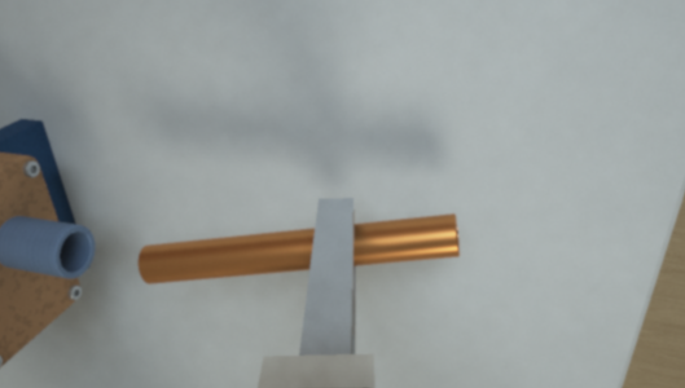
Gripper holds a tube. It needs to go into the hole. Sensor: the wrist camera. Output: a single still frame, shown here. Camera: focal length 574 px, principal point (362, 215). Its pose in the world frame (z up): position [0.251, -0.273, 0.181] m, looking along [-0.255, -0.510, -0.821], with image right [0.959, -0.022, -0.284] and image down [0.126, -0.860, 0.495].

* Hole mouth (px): (76, 252)
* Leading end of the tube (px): (149, 264)
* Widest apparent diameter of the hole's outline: 41 px
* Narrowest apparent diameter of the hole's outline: 29 px
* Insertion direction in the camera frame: [-0.96, -0.13, 0.26]
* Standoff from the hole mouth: 31 mm
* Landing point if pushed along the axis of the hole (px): (76, 251)
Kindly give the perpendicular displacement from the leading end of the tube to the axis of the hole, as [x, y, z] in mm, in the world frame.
[0.0, -0.1, 0.0]
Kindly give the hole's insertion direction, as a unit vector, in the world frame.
[-1.00, 0.00, 0.00]
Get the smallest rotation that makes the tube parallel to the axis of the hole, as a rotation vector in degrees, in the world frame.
[0, -10, -9]
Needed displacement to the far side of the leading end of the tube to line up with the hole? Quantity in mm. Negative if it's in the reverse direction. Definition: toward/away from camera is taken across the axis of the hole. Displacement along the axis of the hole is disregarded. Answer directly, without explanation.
0
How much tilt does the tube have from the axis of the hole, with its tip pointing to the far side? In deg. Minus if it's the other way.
-1
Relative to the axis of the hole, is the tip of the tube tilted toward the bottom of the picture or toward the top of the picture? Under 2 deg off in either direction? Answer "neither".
Down
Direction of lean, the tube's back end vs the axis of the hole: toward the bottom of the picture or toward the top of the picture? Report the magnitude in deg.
Up, 14 deg
